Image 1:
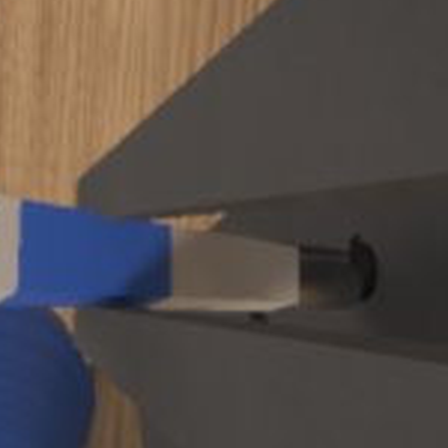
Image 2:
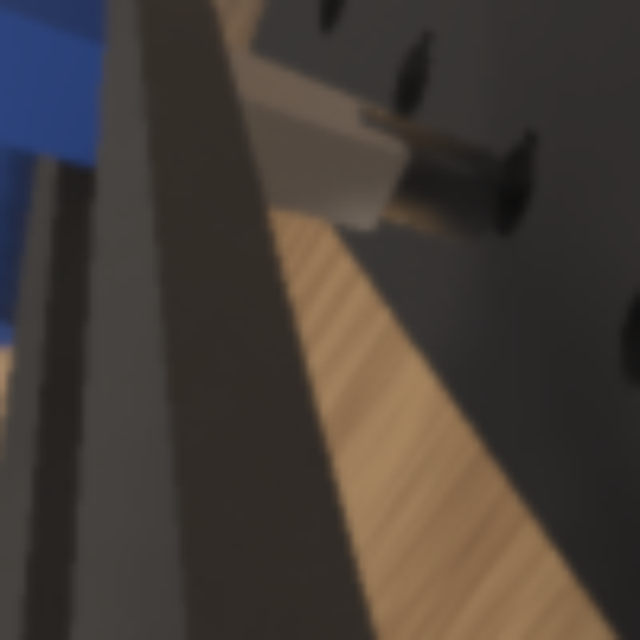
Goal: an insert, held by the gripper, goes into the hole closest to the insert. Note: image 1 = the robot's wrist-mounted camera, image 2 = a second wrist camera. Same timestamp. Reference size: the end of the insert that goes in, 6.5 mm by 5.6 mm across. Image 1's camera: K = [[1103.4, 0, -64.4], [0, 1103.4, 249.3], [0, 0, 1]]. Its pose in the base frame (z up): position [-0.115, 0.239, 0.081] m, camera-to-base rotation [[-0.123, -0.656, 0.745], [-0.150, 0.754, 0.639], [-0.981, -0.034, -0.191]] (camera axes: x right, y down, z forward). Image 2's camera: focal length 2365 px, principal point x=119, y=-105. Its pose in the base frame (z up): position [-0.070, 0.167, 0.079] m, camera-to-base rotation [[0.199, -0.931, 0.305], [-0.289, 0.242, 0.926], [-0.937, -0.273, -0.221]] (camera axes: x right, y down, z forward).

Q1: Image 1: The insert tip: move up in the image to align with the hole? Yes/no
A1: Yes
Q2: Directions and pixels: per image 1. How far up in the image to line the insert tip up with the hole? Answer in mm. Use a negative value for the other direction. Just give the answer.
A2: 1
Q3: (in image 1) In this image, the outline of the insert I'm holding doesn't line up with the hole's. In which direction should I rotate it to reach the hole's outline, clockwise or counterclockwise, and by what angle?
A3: Counterclockwise, 10°.
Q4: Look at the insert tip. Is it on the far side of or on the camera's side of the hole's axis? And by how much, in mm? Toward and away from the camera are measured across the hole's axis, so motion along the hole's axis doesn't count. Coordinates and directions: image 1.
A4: 1 mm to the camera's side
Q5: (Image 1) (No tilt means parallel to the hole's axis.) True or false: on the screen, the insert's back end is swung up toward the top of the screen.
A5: True
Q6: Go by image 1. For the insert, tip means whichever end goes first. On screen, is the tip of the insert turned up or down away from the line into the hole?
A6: down
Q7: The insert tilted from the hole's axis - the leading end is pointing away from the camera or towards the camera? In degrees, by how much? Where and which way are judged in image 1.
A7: 1° towards
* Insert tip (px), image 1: x=350, y=285
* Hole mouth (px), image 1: x=360, y=272
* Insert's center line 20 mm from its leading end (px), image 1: x=169, y=269
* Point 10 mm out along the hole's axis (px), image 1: x=272, y=269
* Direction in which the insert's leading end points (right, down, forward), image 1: [0.98, 0.09, 0.18]
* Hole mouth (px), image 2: x=512, y=188
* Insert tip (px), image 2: x=483, y=205
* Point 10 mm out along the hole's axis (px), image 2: x=373, y=150
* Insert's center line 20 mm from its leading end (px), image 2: x=205, y=113
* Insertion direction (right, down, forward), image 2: [0.94, 0.27, 0.22]
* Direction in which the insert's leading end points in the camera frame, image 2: [0.92, 0.32, 0.24]
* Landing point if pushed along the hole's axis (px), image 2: x=504, y=211
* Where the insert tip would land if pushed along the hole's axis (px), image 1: x=364, y=286
